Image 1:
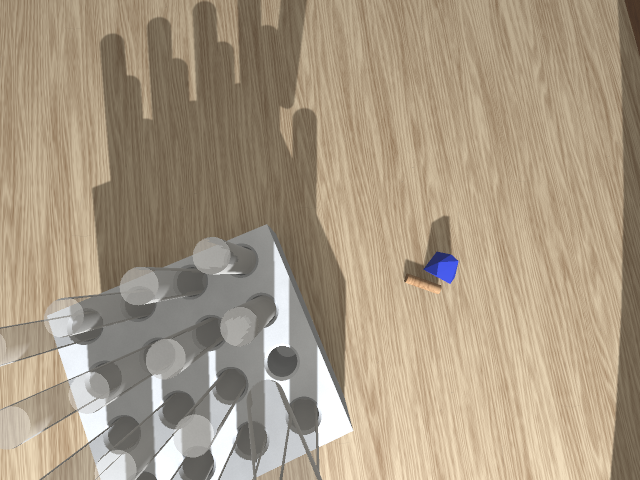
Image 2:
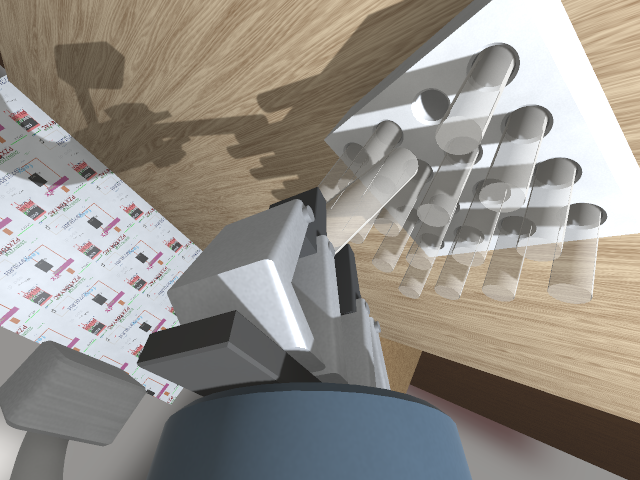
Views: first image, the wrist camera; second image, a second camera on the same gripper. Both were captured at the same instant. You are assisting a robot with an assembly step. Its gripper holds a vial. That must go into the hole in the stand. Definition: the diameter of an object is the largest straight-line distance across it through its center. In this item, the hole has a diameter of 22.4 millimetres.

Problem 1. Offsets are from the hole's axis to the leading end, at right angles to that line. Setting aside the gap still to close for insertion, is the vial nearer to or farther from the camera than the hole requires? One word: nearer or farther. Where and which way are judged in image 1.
farther
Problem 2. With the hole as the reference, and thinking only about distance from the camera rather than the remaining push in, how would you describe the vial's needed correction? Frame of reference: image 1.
Closer to the camera
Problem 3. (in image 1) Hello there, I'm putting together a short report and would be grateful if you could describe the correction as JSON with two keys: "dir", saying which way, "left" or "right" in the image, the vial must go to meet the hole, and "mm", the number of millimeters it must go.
{"dir": "right", "mm": 2.0}
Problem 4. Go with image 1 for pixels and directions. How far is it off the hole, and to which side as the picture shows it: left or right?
2.0 mm to the left
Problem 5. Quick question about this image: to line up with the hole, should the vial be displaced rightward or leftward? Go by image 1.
It should be displaced rightward.
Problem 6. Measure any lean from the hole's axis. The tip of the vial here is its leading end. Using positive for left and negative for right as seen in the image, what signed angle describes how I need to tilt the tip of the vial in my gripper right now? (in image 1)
-14°
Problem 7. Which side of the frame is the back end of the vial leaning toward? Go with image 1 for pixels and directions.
Right
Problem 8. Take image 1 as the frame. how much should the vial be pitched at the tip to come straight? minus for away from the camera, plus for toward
+6°
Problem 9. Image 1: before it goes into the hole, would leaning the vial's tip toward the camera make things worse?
no
